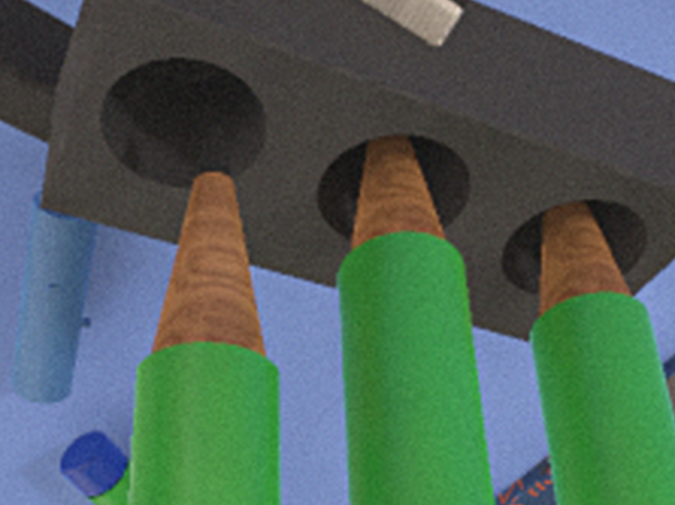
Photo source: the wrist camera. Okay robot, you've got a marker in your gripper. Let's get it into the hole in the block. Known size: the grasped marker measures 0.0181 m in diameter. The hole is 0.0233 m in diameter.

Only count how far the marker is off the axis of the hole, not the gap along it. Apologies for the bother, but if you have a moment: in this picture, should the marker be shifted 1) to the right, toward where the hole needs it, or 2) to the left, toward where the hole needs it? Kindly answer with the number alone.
2
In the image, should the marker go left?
Yes
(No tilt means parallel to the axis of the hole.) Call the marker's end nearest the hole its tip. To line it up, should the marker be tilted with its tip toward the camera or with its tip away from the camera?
Tilt it 8° with its tip away from the camera.
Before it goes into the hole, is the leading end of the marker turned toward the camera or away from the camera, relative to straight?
toward
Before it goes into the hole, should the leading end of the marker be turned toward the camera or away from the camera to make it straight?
away
